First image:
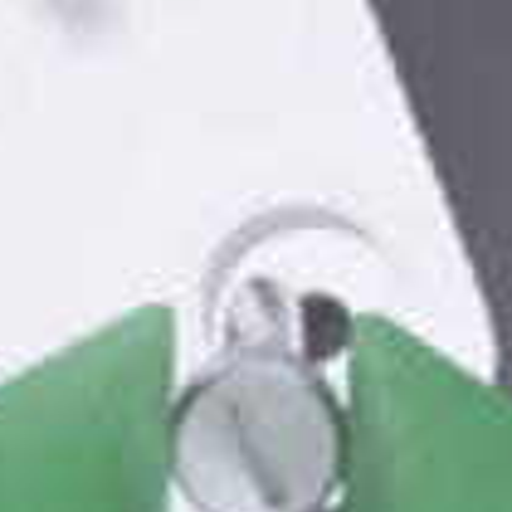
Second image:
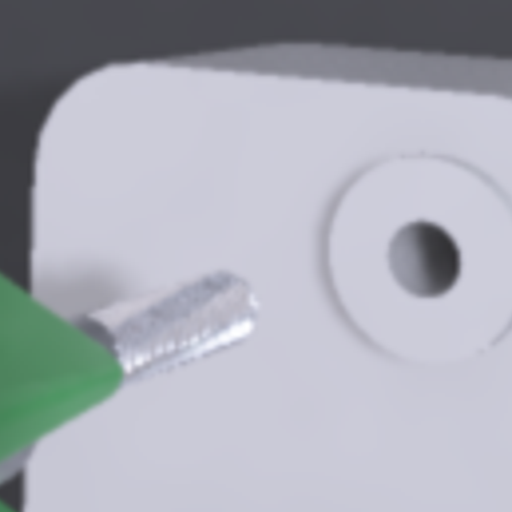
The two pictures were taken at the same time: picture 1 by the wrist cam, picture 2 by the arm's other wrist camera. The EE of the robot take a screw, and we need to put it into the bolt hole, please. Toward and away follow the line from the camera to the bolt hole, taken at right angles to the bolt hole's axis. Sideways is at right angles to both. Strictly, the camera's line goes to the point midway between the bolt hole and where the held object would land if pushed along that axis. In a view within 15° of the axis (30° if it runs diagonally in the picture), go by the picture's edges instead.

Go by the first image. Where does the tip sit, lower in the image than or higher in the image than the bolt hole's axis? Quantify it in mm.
6.4 mm higher

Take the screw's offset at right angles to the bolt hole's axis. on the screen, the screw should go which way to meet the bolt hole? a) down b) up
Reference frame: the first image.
a
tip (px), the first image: [263, 310]
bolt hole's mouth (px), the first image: [314, 328]
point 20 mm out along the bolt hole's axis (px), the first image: [317, 381]
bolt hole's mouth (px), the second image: [424, 259]
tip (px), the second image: [225, 307]
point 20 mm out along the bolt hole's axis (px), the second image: [329, 295]
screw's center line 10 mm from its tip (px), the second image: [165, 328]
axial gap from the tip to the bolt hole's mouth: 23.0 mm
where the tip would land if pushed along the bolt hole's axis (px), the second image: [341, 266]
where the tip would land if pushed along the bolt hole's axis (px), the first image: [266, 255]

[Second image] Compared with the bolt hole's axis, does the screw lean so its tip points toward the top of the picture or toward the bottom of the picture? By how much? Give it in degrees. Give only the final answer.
0 deg
